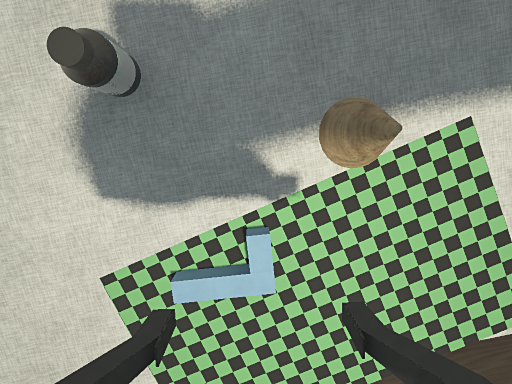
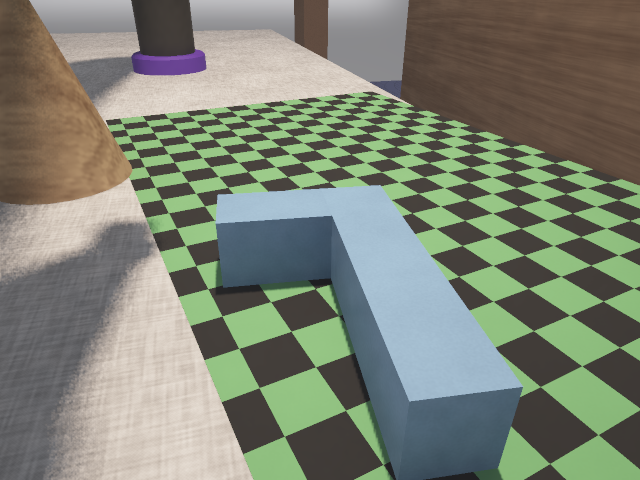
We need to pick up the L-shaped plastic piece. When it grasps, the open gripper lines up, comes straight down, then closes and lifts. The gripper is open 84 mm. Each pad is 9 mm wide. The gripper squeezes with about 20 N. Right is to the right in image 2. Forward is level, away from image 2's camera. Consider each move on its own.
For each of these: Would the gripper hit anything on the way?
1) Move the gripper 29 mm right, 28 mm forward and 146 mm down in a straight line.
No
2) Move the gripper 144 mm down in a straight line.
No
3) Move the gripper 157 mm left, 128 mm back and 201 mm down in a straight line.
Yes
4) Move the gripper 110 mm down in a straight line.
No
